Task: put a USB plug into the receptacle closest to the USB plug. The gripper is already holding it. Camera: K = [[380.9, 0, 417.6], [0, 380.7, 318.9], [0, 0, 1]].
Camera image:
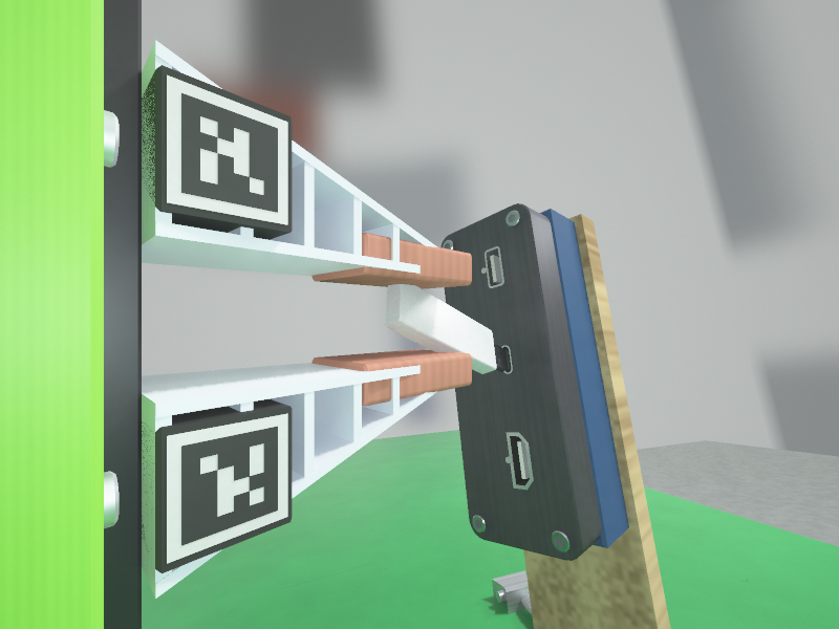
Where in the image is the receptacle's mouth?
(506, 359)

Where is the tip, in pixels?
(501, 359)

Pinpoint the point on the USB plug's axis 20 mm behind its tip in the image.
(459, 337)

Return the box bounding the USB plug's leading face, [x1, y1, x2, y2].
[497, 347, 506, 372]

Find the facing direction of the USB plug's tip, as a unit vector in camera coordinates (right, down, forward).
[0.71, 0.37, 0.60]

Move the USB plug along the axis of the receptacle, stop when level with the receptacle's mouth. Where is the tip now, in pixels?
(516, 359)

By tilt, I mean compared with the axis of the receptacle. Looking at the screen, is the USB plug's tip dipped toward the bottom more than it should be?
Yes

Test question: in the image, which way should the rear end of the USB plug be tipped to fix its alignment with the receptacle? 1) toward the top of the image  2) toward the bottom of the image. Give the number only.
2

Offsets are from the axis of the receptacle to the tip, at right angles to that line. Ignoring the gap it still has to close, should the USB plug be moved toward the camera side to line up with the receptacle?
No

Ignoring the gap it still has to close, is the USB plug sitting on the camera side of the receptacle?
Yes

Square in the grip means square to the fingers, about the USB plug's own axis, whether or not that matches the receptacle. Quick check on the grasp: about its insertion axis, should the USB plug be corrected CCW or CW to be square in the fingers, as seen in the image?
CW

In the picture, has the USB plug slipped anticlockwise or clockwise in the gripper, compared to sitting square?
anticlockwise

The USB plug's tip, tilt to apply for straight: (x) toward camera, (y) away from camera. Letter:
y

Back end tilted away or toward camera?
away

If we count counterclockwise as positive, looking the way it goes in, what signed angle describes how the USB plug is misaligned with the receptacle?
11°

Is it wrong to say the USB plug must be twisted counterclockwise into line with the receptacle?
Yes
